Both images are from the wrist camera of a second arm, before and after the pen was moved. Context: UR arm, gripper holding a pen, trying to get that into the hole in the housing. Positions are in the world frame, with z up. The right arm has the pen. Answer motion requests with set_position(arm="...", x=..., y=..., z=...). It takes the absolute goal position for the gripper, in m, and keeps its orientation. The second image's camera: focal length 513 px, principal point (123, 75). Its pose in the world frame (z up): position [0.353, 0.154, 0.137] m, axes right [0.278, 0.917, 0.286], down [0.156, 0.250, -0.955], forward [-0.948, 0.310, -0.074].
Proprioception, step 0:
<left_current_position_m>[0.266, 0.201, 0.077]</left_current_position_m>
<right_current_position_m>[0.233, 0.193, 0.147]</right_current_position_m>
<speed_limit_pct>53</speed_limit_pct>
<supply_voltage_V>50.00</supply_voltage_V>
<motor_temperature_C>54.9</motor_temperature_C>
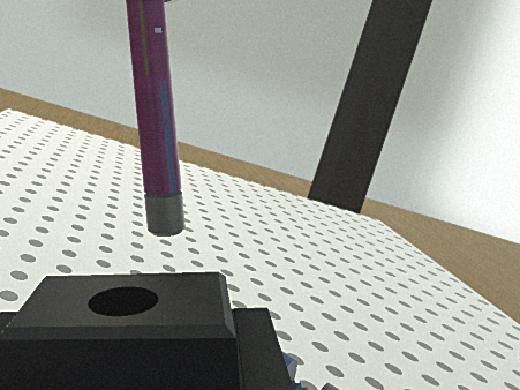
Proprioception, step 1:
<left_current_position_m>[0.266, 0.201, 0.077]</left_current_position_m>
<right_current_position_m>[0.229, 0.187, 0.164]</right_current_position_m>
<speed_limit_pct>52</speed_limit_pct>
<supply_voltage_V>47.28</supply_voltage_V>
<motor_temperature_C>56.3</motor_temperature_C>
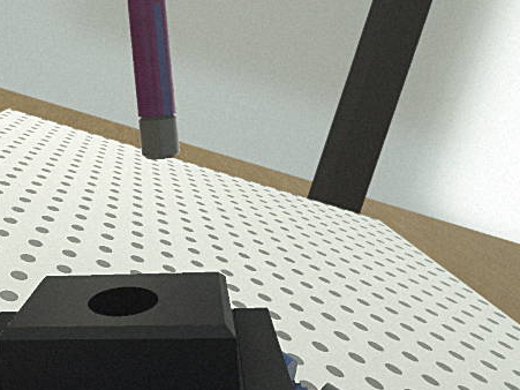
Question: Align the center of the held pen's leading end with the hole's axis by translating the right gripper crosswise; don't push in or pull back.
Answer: set_position(arm="right", x=0.256, y=0.167, z=0.163)
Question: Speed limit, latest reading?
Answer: 52%
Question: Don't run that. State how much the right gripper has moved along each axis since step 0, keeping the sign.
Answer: [-0.004, -0.006, 0.017]
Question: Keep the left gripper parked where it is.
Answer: set_position(arm="left", x=0.266, y=0.201, z=0.077)
